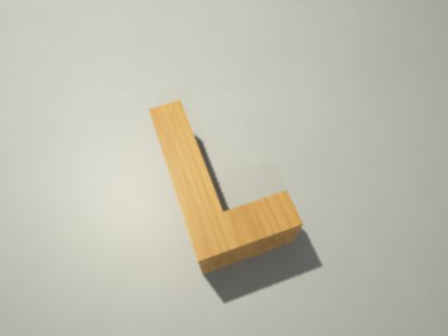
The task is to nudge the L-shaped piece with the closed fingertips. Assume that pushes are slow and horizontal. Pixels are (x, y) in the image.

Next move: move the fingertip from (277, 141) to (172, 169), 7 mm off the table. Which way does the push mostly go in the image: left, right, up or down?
left

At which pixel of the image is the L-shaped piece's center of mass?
(208, 194)

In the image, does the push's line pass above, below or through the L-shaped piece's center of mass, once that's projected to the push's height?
Above it

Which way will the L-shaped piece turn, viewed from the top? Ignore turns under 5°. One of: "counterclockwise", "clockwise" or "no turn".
counterclockwise
